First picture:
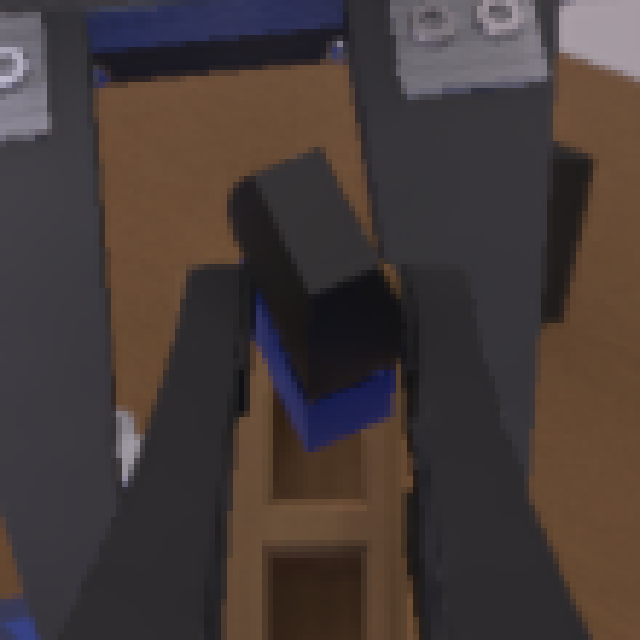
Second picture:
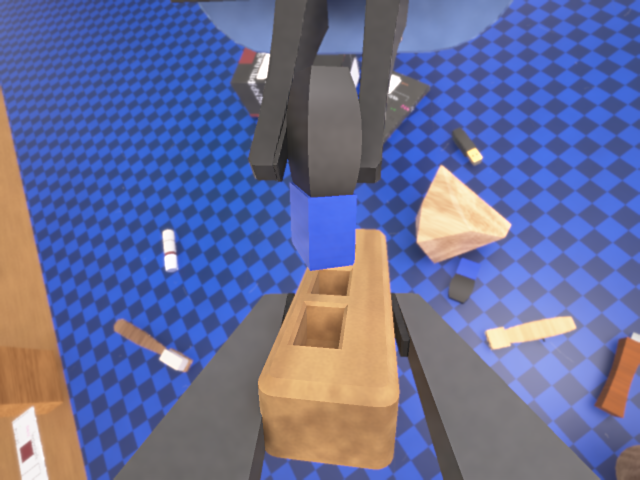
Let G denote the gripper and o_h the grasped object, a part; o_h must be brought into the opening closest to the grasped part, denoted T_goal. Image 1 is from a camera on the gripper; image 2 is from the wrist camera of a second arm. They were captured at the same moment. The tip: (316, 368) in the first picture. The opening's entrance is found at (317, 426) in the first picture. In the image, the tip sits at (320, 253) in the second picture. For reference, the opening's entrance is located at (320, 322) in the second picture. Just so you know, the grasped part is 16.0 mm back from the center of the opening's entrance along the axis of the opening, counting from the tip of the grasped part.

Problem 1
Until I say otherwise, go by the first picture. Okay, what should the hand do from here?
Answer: Turn the part 25° clockwise, as seen from its rear end. Then push it straight in.
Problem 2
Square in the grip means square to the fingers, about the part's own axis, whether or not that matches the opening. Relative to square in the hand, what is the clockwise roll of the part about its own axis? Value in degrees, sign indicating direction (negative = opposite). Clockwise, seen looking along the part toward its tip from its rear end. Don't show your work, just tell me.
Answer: -25
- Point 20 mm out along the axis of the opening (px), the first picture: (317, 355)
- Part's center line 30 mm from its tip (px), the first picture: (315, 235)
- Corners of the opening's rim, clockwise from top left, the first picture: (274, 354), (362, 355), (362, 500), (271, 500)
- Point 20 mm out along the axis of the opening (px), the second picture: (320, 234)
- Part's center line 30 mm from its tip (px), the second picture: (319, 90)
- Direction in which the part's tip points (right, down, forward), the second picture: [0.00, 0.94, 0.34]
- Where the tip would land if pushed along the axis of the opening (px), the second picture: (320, 322)
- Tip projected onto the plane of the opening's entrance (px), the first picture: (317, 424)
